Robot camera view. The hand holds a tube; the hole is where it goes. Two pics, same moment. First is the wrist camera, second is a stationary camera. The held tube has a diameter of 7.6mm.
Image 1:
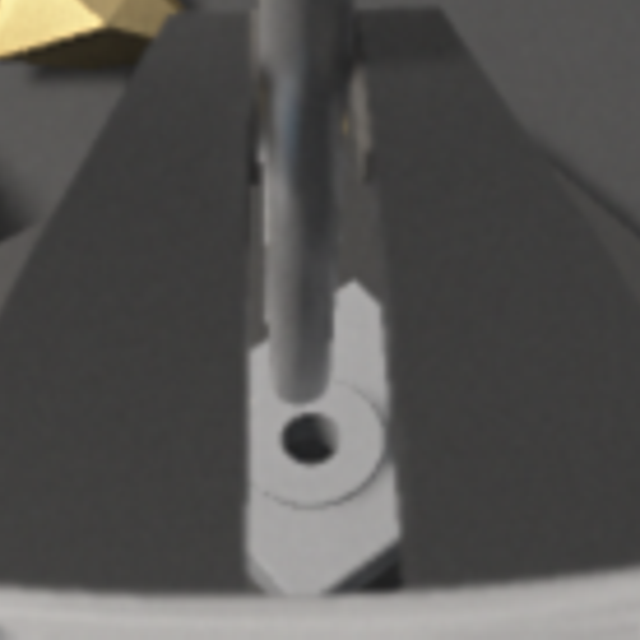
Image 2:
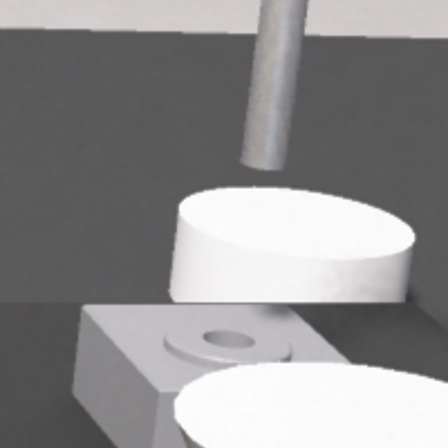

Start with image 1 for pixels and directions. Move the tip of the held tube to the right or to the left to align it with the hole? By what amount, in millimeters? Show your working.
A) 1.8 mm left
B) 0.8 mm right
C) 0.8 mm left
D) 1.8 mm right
Lower end at (299, 379), hole at (310, 438)
Gap along the axis ≈ 31.8 mm
Pushed straight in, it lands at (298, 454)
Its miss has a component of 12.2 px to the left
Scale that way ≈ 6.88 px/mm
Offset = 12.2 / 6.88 = 1.8 mm
Answer: D
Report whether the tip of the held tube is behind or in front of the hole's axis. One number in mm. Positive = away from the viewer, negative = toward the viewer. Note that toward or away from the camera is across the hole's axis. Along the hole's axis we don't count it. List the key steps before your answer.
Image 1: lower end at (299, 379), hole at (310, 438)
Image 2: lower end at (263, 163), hole at (228, 339)
Let g be the gap along the axis, d the offset away from image 1's camera, and s the offset to the right in image 1
s ≈ -1.8 mm
In image 1 it looks 8.0 mm out along the axis: 0.33 g + 0.94 d + 0.01 s = 8.0
In image 2 it looks 29.4 mm out along the axis: 0.95 g + 0.1 d + 0.3 s = 29.4
Solving: g = 31.8 mm, d = -2.6 mm
Answer: -2.6
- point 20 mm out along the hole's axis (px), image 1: (313, 392)
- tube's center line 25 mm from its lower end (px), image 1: (301, 298)
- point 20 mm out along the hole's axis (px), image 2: (243, 226)
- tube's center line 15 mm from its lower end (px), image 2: (275, 74)
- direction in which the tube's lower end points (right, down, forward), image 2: [-0.11, 0.94, 0.33]
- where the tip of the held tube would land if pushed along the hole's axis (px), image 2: (240, 345)
